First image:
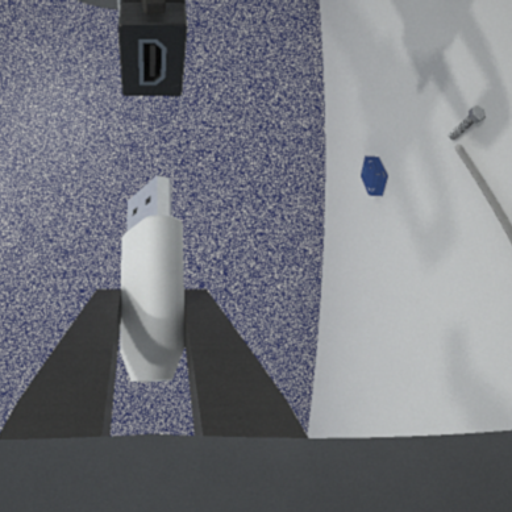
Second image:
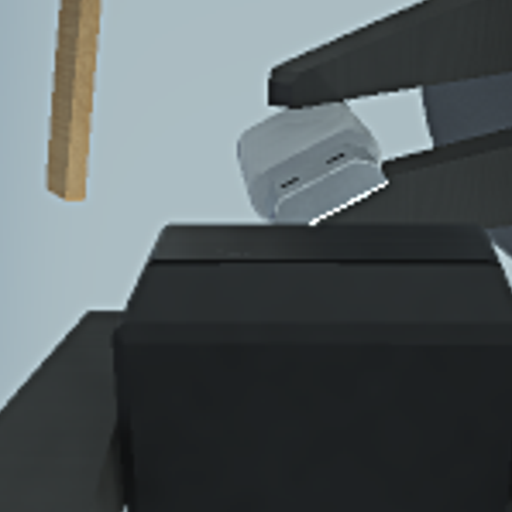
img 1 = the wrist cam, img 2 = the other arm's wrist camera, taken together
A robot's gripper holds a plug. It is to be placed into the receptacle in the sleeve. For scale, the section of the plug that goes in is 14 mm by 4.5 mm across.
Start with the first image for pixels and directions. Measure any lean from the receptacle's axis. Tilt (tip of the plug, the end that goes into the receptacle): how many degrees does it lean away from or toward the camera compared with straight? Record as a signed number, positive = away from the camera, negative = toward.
-8°

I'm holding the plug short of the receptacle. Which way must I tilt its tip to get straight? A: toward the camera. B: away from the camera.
B

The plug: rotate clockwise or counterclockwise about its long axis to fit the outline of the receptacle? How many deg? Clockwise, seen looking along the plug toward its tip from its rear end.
Counterclockwise, 27°

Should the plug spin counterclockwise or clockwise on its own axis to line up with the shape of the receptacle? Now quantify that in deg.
Counterclockwise, 27°

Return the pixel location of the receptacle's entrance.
x=152, y=62

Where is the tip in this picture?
x=150, y=190

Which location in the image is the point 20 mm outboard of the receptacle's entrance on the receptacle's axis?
x=152, y=116

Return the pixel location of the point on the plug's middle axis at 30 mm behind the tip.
x=151, y=329

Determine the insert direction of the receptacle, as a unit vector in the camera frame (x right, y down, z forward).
[-0.01, -0.95, 0.31]

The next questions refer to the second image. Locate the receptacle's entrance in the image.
x=323, y=320

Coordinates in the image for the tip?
x=326, y=195

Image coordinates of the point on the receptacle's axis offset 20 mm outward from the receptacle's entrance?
x=324, y=249

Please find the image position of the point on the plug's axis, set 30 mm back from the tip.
x=297, y=141

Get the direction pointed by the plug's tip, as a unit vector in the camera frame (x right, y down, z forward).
[0.13, 0.38, -0.92]

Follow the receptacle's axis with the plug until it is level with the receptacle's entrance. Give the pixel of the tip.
x=325, y=322

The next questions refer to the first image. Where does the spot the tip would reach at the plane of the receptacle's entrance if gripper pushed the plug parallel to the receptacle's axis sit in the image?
x=151, y=62
